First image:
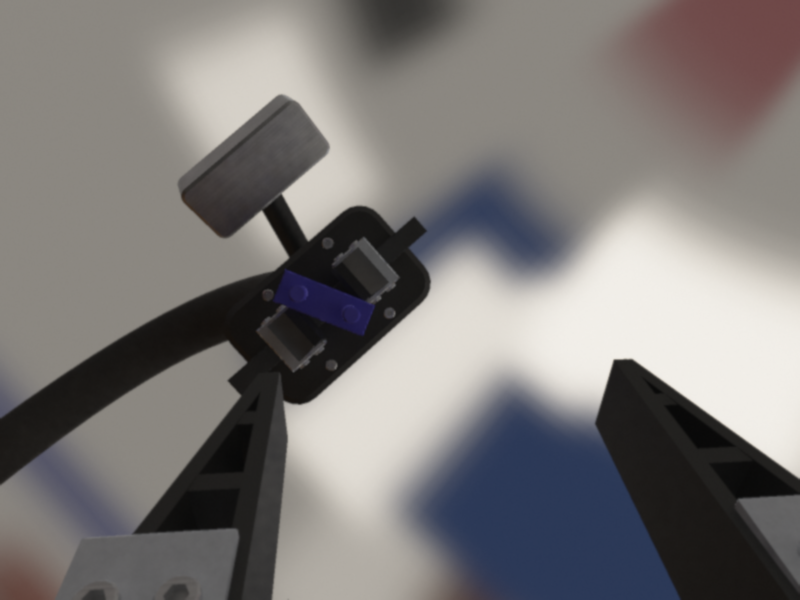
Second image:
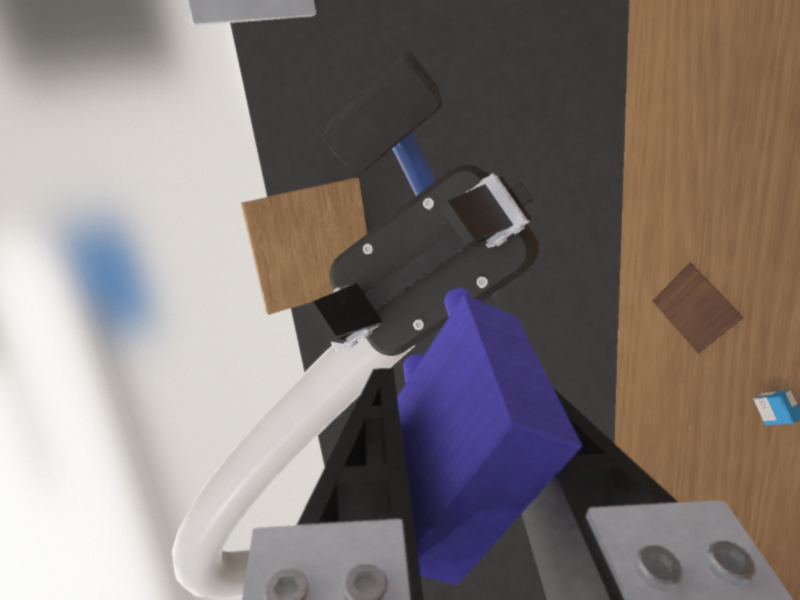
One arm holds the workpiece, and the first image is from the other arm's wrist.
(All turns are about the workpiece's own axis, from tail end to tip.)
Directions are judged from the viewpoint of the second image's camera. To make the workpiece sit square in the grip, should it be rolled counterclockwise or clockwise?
counterclockwise
